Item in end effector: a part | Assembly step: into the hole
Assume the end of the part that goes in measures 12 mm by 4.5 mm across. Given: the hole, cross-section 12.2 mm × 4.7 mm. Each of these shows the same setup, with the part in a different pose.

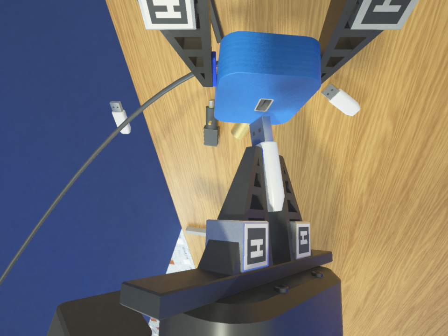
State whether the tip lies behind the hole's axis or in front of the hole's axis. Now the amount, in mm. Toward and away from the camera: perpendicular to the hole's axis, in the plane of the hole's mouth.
behind, 6.6 mm
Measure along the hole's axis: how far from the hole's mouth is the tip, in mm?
4.6 mm

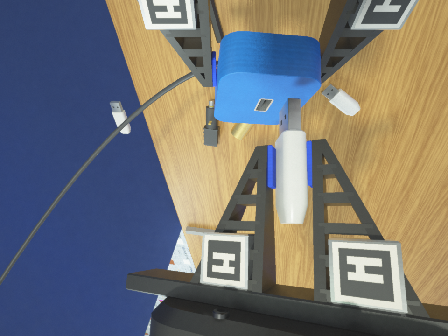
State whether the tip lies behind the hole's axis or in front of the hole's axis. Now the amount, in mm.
in front, 18.4 mm
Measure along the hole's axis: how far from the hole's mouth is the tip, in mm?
8.4 mm

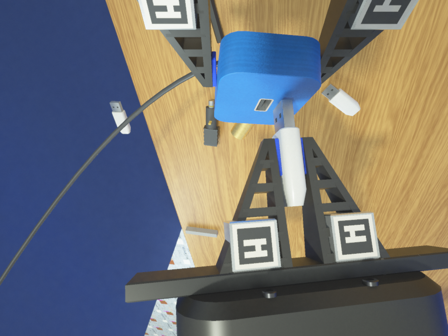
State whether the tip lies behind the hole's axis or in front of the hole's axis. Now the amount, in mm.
in front, 5.1 mm
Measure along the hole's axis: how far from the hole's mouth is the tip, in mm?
2.3 mm

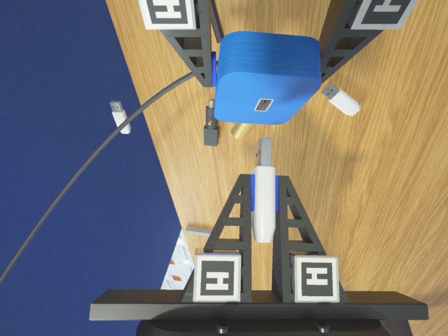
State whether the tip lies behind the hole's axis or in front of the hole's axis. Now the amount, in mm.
0.0 mm
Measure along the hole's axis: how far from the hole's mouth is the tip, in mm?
16.6 mm

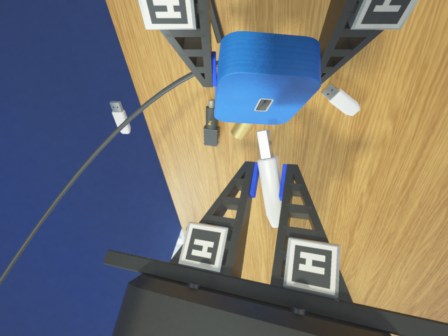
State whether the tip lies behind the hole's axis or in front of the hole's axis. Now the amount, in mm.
in front, 0.1 mm
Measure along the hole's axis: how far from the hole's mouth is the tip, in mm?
11.8 mm

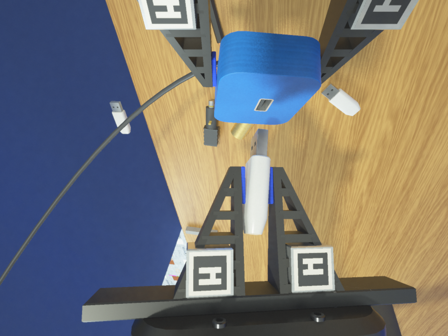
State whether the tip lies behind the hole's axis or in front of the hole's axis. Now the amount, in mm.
in front, 1.0 mm
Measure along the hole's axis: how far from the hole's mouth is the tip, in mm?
13.7 mm

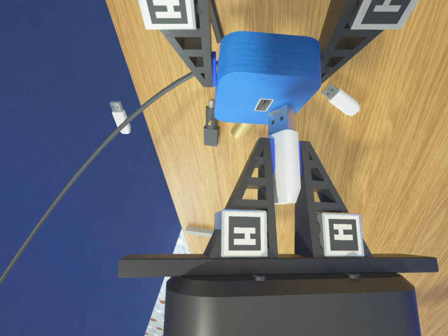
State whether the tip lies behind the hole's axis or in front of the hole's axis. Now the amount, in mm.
behind, 4.0 mm
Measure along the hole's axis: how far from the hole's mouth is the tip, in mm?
0.9 mm

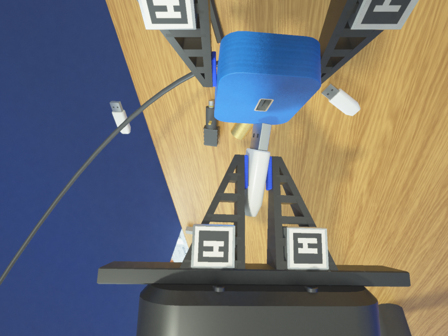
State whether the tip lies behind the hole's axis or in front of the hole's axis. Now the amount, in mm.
behind, 4.4 mm
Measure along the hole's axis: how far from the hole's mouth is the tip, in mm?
7.0 mm
